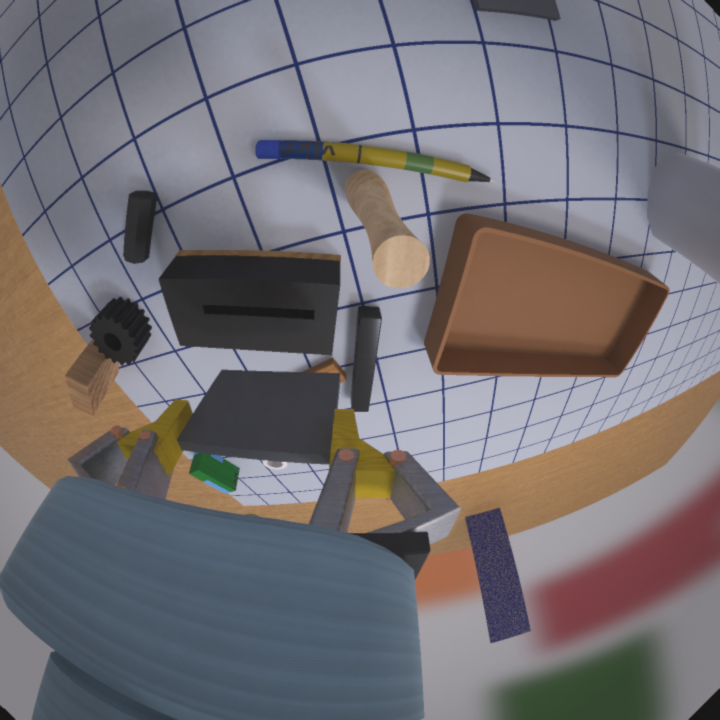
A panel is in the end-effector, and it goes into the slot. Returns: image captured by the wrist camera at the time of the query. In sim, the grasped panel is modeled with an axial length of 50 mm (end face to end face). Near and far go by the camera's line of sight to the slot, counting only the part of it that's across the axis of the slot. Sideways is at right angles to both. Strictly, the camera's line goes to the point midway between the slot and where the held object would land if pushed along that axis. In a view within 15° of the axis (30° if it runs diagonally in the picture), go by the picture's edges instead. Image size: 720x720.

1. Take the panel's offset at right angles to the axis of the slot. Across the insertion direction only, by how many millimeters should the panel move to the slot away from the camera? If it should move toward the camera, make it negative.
-10.2 mm
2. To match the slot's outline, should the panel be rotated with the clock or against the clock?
with
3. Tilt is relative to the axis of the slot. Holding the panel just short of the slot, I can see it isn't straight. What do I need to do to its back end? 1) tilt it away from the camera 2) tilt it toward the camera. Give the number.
1
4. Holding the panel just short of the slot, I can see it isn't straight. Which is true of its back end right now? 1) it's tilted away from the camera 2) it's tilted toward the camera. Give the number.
2
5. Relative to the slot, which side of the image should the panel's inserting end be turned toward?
Left
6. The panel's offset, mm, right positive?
17.5 mm
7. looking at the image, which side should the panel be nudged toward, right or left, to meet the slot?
left
